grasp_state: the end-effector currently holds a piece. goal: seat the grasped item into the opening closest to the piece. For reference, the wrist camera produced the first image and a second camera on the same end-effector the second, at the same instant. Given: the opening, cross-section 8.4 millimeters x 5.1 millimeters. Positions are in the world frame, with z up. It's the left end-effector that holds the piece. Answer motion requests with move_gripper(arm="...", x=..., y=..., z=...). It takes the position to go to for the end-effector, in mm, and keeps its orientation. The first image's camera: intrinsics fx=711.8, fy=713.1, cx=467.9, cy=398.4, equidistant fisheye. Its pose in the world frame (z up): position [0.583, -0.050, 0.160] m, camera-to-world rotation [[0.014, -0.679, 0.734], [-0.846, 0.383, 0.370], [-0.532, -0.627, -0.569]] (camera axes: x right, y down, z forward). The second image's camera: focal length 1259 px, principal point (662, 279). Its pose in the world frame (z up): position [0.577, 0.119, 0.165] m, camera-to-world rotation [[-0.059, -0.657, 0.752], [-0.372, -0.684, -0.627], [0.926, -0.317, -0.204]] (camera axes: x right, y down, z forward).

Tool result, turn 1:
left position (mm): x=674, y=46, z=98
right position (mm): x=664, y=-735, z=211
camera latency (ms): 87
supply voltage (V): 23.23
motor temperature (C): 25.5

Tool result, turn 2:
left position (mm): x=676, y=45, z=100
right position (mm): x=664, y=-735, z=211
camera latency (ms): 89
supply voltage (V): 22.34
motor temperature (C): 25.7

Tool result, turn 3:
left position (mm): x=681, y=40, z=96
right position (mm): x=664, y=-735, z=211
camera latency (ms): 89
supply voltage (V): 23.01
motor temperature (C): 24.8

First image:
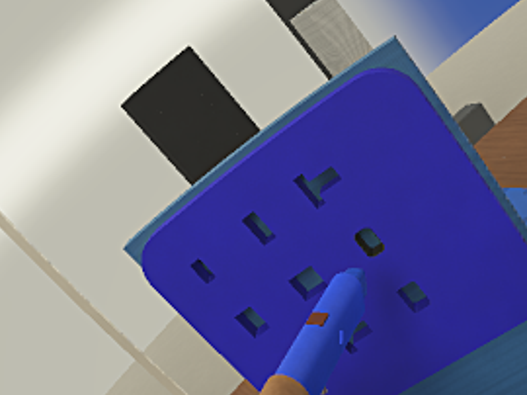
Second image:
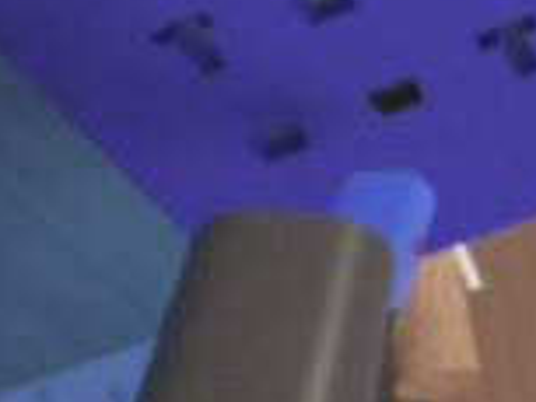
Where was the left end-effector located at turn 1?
x=674, y=46, z=98
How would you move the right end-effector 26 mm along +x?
move_gripper(arm="right", x=690, y=-735, z=211)
